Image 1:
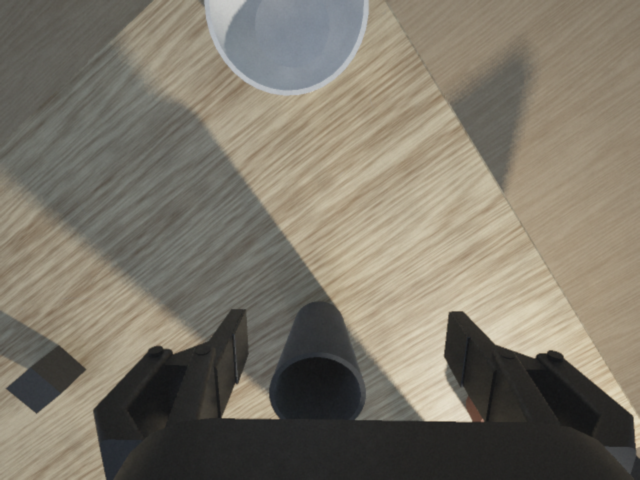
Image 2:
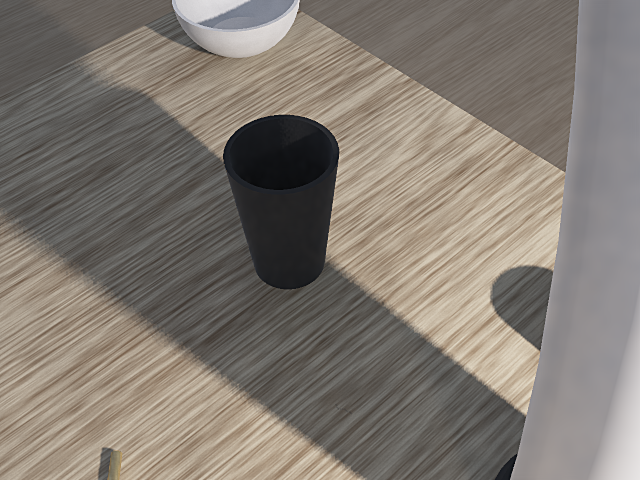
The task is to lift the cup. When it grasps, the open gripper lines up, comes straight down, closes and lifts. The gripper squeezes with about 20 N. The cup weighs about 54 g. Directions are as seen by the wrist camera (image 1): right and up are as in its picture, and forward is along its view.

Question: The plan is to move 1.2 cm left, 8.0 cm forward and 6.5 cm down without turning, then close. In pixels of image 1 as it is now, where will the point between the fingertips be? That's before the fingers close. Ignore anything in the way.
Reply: (318, 401)

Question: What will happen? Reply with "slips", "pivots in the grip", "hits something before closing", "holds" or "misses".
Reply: misses
